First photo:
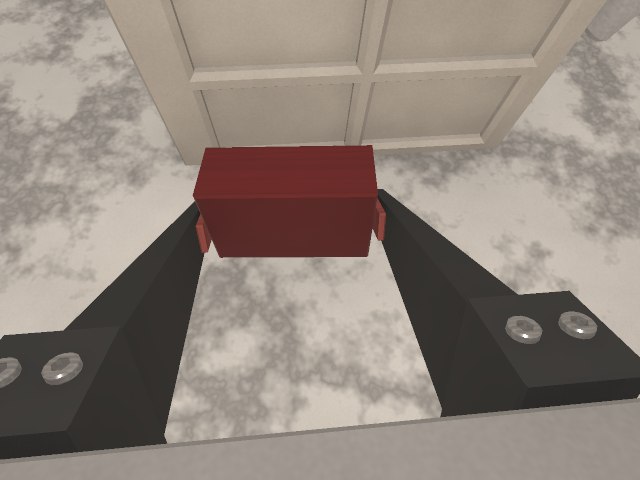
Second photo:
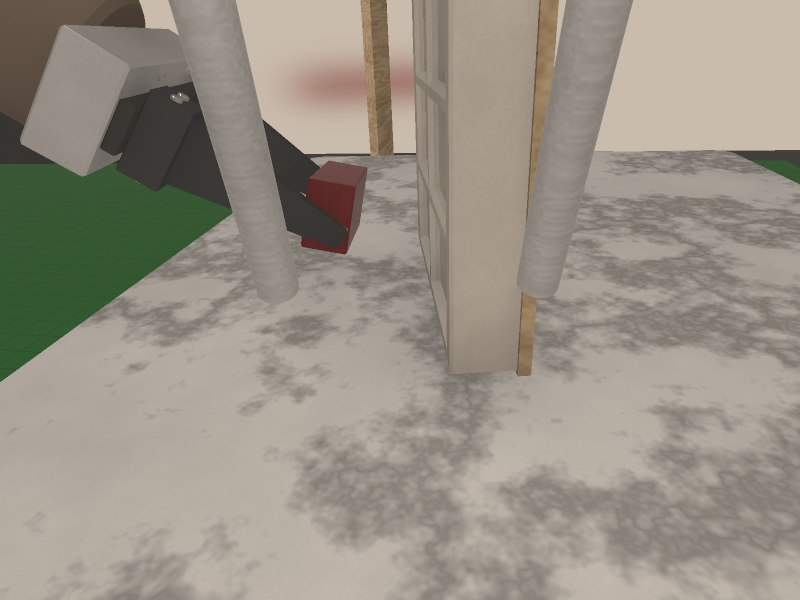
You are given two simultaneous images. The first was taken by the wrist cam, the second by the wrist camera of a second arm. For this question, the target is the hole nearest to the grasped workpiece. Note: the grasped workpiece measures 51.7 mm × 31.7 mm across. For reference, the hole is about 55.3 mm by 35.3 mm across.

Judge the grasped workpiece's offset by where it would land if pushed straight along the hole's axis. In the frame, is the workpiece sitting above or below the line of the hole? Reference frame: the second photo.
Above

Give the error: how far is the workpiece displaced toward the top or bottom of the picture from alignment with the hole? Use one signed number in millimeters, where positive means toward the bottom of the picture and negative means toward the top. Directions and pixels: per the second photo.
-7.8 mm

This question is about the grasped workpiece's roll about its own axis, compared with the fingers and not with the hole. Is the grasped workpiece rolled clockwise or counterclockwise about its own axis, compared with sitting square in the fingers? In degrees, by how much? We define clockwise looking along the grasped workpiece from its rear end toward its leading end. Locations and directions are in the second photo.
2 degrees counterclockwise

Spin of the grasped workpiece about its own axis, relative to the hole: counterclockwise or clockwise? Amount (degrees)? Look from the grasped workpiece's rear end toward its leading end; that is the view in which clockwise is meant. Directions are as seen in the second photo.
3 degrees counterclockwise

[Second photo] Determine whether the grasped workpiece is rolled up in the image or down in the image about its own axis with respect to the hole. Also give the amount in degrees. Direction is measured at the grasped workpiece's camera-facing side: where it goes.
3 degrees up

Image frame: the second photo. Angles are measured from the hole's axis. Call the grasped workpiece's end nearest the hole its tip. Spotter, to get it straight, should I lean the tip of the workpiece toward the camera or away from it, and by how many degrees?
Away from the camera, 2°

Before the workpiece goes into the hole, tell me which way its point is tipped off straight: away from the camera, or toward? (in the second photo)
Toward

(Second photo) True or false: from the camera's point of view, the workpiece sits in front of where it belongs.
True
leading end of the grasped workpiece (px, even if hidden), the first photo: [292, 181]
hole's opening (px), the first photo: [281, 124]
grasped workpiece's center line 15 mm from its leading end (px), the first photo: [290, 214]
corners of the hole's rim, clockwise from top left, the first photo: [199, 94], [354, 87], [345, 148], [220, 155]
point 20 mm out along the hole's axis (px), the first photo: [283, 166]
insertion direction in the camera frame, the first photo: [-0.08, -0.91, 0.40]
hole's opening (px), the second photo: [423, 220]
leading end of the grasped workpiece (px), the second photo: [357, 208]
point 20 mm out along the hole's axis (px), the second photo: [384, 222]
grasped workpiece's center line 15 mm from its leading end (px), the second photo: [327, 202]
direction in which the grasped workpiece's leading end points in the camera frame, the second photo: [0.98, 0.17, 0.02]
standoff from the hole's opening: 32.6 mm
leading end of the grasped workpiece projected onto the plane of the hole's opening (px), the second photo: [424, 204]
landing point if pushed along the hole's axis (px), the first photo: [287, 107]
